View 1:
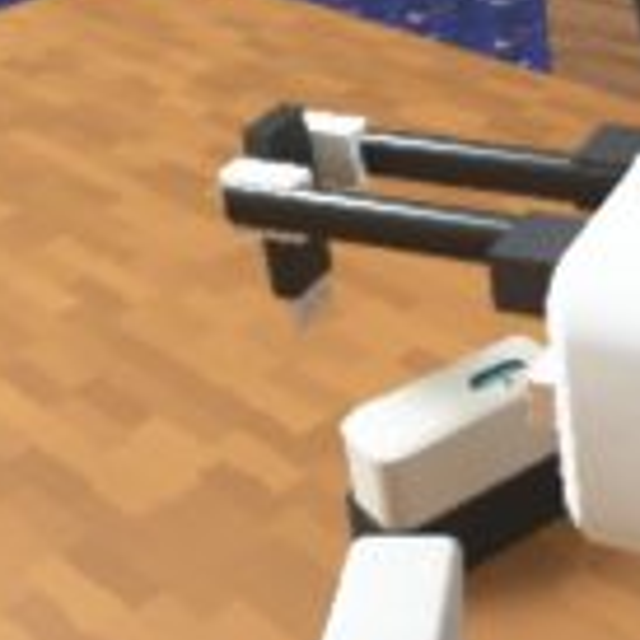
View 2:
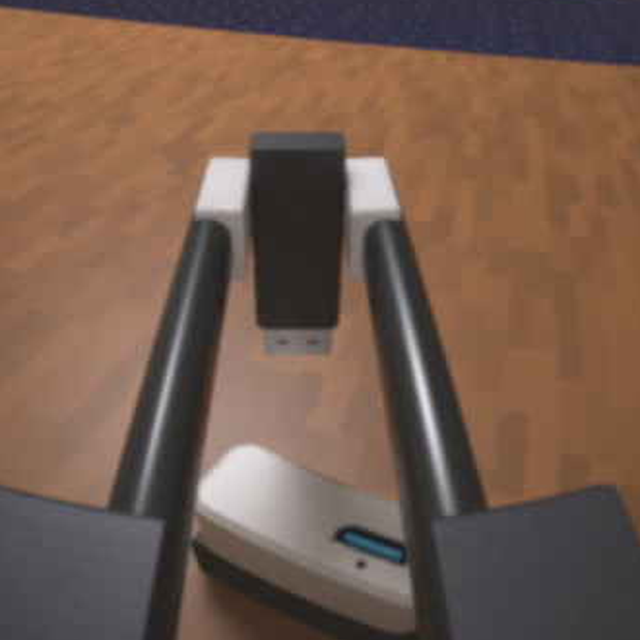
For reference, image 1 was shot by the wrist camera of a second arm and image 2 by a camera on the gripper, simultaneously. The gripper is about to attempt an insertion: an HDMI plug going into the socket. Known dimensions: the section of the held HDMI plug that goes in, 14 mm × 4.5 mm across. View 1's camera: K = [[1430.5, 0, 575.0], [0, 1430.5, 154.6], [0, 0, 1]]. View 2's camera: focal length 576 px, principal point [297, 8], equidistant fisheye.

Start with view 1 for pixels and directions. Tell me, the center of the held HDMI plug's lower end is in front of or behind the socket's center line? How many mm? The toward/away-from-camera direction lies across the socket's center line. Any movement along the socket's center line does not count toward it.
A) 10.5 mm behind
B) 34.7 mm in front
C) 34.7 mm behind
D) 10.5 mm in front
A
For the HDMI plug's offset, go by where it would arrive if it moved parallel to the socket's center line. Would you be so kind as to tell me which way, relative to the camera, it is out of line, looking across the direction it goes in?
Away from the camera
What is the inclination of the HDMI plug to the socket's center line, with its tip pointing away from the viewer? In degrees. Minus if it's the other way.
0
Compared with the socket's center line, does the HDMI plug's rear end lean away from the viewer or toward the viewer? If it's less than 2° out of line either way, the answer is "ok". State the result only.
ok
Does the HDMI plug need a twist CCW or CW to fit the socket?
It needs a 30° twist CW.
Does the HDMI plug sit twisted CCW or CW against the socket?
It sits twisted 30° CCW.
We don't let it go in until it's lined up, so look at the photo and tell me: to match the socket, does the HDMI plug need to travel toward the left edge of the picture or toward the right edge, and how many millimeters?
Toward the right edge, 40.4 mm
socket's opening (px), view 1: [496, 373]
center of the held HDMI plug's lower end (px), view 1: [310, 314]
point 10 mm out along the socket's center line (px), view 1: [491, 337]
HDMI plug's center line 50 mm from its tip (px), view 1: [273, 120]
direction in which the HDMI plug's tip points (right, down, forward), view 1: [0.07, 0.89, 0.45]
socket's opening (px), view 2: [373, 544]
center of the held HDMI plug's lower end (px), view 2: [297, 348]
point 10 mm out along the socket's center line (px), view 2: [378, 523]
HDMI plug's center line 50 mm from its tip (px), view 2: [297, 141]
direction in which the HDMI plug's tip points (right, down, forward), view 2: [0.00, 0.98, 0.22]
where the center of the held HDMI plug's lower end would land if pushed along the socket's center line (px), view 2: [297, 398]
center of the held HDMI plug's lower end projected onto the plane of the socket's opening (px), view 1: [322, 377]
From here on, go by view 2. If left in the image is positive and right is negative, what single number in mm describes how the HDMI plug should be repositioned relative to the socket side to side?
-17.7 mm
